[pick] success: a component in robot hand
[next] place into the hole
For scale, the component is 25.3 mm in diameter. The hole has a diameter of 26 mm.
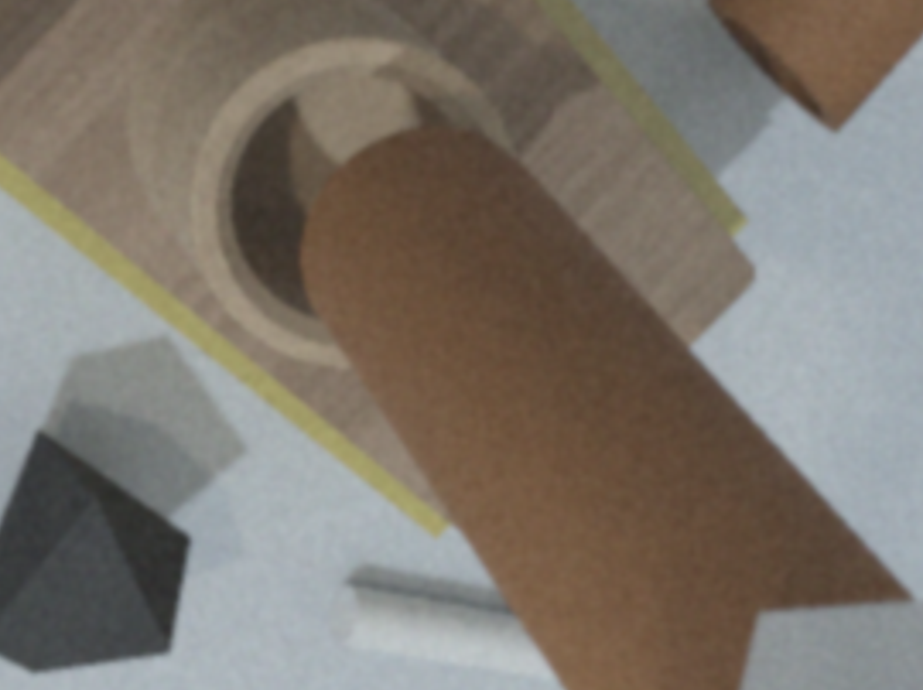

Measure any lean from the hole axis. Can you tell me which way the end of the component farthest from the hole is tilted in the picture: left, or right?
Left

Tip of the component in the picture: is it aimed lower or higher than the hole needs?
higher

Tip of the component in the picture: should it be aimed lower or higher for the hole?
lower

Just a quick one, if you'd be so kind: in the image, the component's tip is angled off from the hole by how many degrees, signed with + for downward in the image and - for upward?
-3°

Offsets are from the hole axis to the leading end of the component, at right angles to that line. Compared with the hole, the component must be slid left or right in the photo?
Left
